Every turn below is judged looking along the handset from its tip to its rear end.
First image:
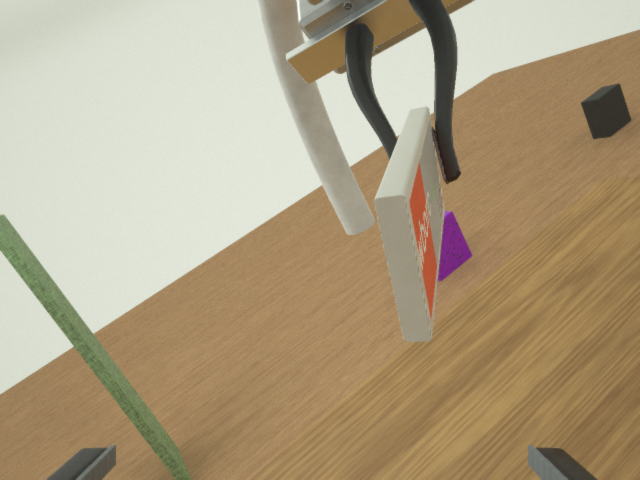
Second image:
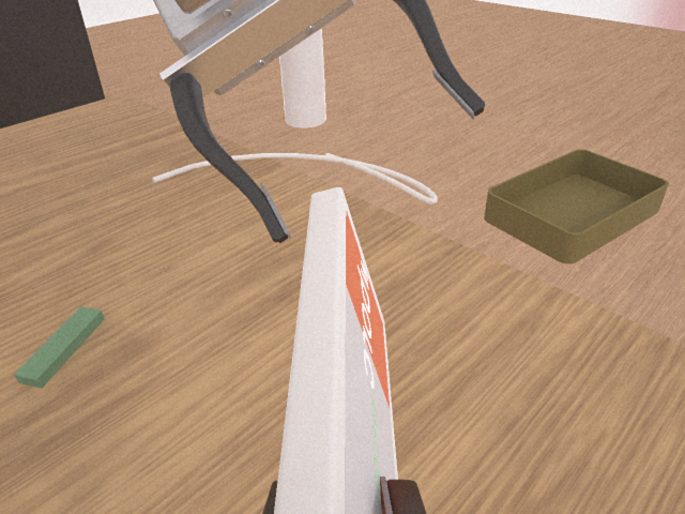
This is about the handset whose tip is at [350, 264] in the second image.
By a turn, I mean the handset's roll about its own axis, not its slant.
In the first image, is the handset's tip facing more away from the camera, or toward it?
Toward

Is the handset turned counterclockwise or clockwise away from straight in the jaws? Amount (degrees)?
Clockwise, 16°
